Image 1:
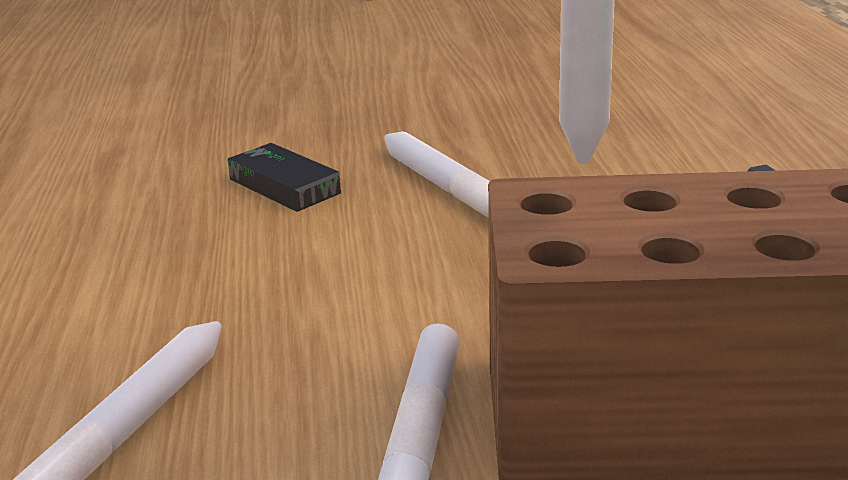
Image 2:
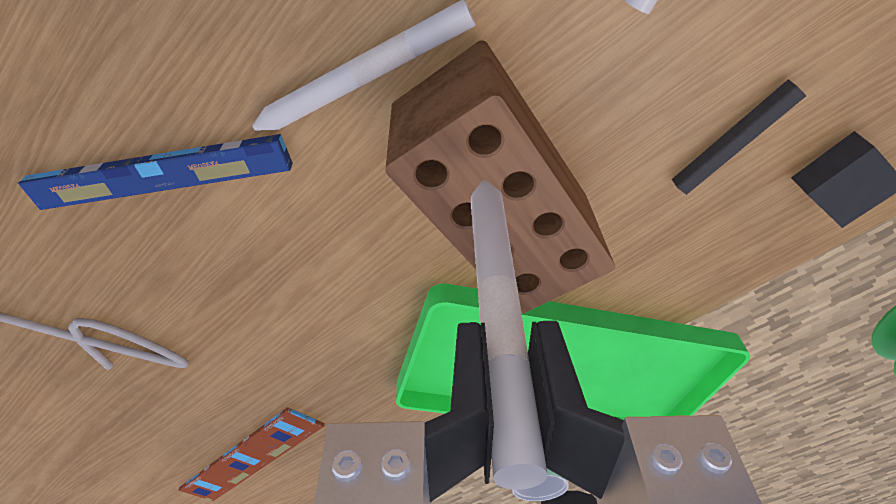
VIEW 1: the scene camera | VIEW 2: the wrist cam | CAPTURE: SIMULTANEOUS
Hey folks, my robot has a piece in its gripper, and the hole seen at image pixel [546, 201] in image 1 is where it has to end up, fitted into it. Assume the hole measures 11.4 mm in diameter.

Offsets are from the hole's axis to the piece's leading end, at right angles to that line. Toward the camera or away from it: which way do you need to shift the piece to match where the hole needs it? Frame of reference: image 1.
Away
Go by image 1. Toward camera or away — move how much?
5 mm away from the camera.
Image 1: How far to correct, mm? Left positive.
8 mm
